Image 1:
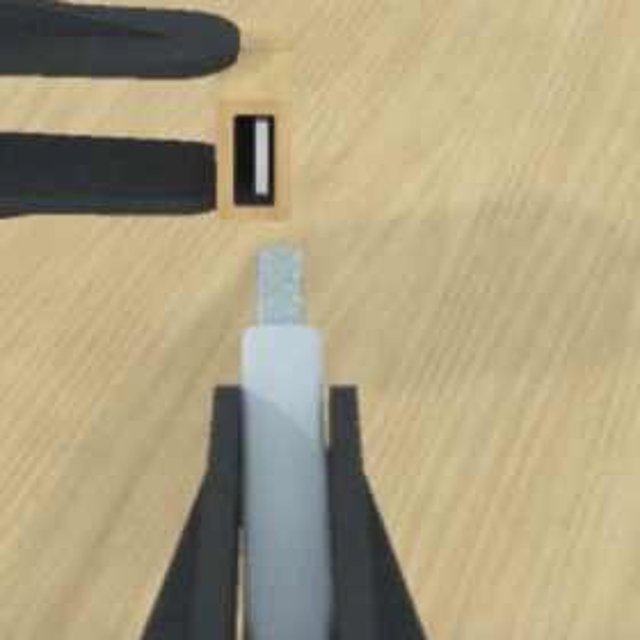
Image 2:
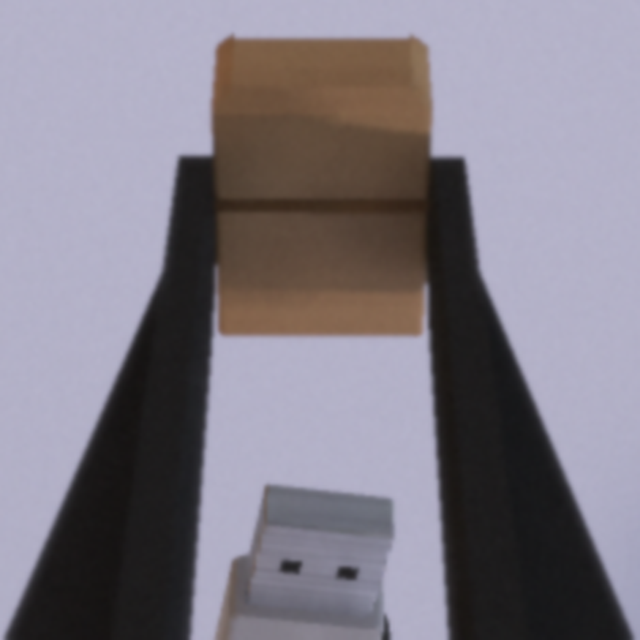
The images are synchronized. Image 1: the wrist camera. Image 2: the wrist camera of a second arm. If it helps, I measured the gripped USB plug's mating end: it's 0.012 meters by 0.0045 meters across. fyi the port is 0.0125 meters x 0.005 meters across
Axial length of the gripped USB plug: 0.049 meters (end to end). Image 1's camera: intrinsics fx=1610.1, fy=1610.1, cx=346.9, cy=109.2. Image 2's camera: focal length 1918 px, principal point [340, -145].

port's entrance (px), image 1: [254, 161]
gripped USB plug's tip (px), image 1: [279, 292]
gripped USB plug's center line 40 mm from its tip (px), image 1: [286, 625]
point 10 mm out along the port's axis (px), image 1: [252, 203]
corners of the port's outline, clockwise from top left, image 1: [232, 114], [275, 114], [275, 207], [233, 206]
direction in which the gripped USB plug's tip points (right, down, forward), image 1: [-0.05, -0.59, 0.80]
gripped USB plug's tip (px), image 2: [329, 509]
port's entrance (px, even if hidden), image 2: [321, 296]
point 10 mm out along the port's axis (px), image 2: [320, 383]
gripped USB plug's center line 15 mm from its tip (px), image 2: [302, 611]
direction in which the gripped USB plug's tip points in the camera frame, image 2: [0.17, -0.83, -0.53]
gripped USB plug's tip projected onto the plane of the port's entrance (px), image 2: [331, 269]
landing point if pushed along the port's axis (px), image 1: [281, 155]
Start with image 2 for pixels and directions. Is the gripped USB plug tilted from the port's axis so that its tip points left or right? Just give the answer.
right
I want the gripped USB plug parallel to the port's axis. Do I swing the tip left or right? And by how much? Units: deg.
left, 9.5°
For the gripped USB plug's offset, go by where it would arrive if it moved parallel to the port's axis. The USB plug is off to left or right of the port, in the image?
Right
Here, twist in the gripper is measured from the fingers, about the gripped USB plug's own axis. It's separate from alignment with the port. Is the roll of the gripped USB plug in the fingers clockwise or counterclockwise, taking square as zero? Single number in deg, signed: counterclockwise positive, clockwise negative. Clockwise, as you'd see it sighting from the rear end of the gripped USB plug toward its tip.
-0.1
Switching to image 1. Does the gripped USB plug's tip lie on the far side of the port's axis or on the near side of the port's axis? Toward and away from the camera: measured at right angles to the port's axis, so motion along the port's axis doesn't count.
near side
